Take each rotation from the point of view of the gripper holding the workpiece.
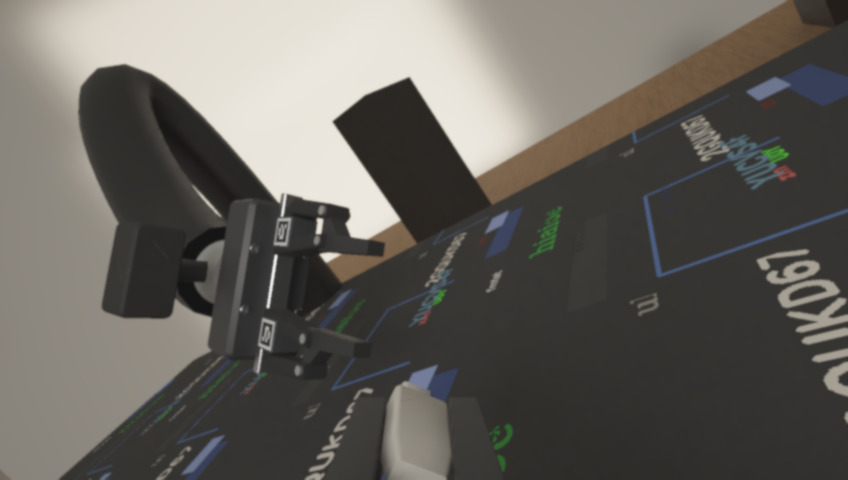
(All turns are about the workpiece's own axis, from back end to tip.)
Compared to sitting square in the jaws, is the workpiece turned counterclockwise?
no
